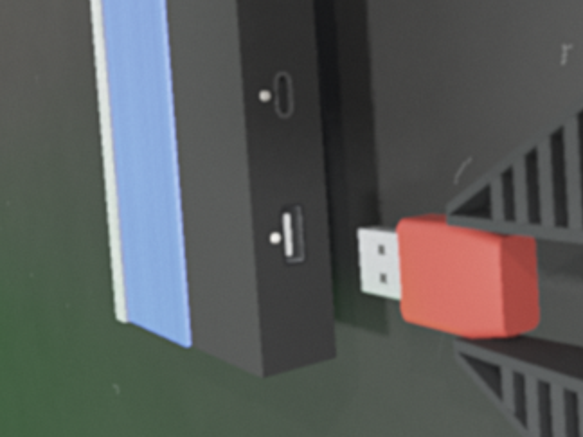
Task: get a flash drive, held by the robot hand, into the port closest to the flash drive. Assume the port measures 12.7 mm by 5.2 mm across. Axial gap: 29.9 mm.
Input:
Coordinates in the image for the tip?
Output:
(368, 258)

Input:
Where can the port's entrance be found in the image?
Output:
(293, 234)

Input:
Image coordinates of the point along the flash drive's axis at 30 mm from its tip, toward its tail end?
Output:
(511, 282)

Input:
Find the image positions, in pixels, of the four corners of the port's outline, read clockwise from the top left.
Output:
(282, 209), (300, 206), (303, 259), (286, 263)

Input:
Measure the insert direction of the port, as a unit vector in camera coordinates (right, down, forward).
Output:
[-0.45, 0.00, 0.89]

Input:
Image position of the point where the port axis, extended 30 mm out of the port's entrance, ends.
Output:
(391, 249)

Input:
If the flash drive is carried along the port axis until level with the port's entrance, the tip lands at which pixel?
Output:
(272, 242)

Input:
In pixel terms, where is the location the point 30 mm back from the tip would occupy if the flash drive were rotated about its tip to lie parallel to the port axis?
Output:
(511, 282)

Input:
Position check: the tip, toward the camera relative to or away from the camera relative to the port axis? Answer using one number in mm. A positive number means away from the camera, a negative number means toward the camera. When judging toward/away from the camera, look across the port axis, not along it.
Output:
-5.7

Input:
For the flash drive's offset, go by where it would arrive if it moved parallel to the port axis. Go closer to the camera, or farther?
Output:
Farther.

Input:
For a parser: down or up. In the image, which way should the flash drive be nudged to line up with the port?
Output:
up

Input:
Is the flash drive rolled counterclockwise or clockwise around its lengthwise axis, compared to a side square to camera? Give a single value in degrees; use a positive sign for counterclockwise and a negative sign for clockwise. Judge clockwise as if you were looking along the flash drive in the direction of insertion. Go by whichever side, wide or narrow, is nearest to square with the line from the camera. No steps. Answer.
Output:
16

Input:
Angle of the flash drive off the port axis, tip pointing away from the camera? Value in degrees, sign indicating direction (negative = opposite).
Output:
0
